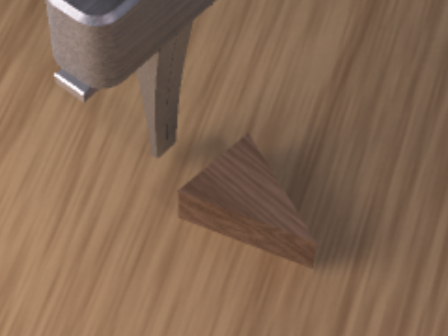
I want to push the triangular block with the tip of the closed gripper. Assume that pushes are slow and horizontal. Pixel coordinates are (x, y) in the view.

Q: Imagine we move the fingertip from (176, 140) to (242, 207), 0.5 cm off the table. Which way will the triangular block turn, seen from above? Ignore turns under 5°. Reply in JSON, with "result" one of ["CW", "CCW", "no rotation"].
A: {"result": "no rotation"}
